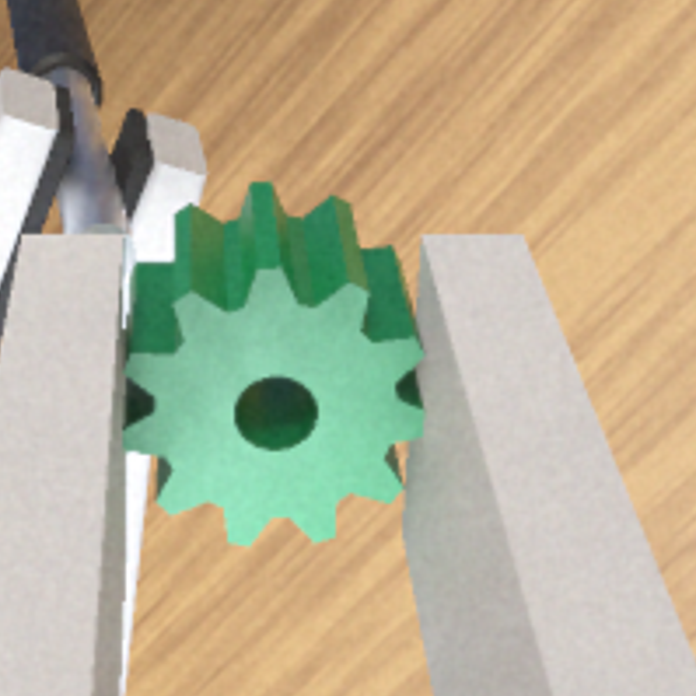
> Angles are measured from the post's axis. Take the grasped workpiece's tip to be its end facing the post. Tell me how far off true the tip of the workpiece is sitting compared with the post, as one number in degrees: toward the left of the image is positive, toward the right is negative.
-7.3°

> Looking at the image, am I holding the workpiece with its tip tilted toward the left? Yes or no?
No

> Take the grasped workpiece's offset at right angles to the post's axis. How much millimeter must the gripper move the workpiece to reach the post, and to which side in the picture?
10.0 mm to the left

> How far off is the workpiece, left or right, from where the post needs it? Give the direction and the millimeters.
10.0 mm right

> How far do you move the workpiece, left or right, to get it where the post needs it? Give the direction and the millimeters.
10.0 mm left
